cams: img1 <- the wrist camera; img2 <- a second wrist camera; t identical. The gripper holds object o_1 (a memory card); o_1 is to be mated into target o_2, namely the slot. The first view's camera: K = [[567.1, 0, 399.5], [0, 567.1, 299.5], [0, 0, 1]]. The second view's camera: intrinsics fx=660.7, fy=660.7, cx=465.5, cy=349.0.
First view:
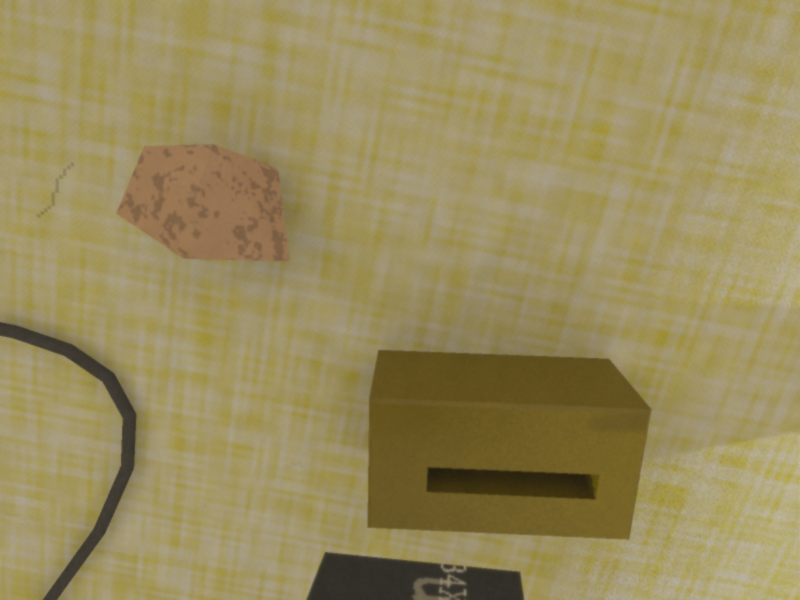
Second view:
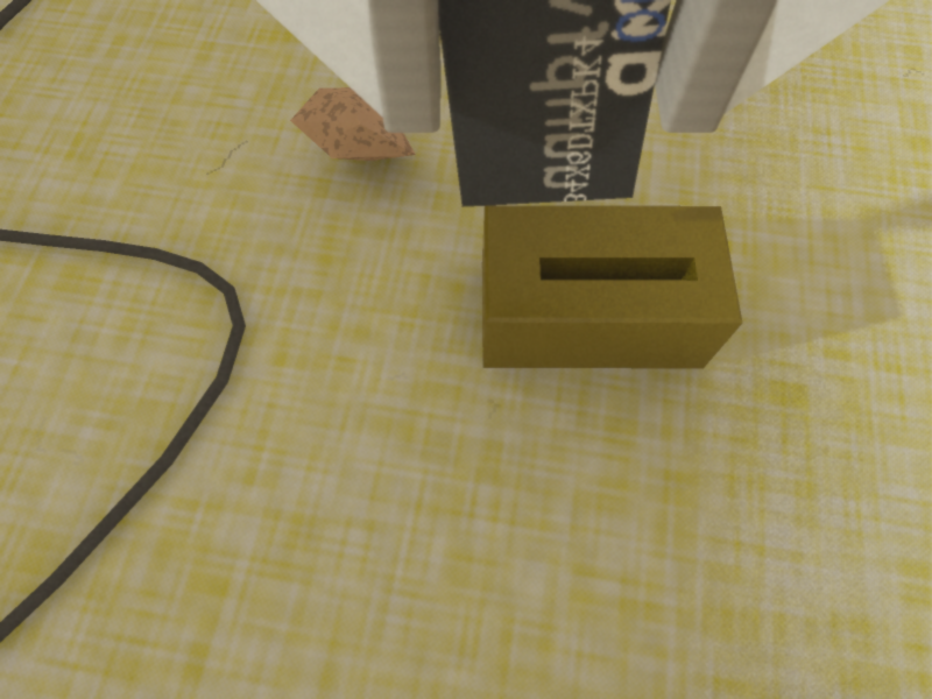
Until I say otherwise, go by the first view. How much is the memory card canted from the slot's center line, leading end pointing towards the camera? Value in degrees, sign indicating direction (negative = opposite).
-7
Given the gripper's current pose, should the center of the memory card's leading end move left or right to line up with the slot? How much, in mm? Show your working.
Leading end at [420, 568], slot at [512, 483]
Gap along the axis ≈ 19.0 mm
Pushed straight in, it lands at [420, 478]
Its miss has a component of 90.2 px left
Scale that way ≈ 6.46 px/mm
Offset = 90.2 / 6.46 = 14.0 mm
Answer: Right, 14.0 mm
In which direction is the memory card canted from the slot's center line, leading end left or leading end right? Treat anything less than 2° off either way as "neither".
Right
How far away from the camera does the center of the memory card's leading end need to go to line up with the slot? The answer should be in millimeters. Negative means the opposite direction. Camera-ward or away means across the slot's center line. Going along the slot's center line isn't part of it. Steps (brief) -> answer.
The first view: leading end at [420, 568], slot at [512, 483]
The second view: leading end at [546, 198], slot at [618, 268]
Let g be the gap along the axis, d the offset away from the first view's camera, and s the offset to the right in the first view
s ≈ -14.0 mm
In the first view it looks 7.3 mm out along the axis: 0.58 g + 0.81 d + 0.1 s = 7.3
In the second view it looks 5.8 mm out along the axis: 0.55 g - 0.69 d + 0.47 s = 5.8
Solving: g = 19.0 mm, d = -2.8 mm
Answer: +2.8
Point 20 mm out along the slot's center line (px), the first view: [537, 581]
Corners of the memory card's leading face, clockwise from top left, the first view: [325, 550], [520, 570], [518, 586], [325, 566]
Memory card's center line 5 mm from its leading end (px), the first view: [417, 596]
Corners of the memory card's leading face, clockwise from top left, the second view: [462, 197], [630, 187], [632, 199], [462, 208]
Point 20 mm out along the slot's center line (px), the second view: [647, 195]
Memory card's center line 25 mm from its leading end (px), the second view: [551, 39]
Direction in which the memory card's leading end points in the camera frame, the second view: [0.08, 0.50, 0.86]
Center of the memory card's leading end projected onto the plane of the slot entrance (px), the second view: [533, 267]
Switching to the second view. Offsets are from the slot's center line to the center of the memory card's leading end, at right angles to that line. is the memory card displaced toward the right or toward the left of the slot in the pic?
toward the left
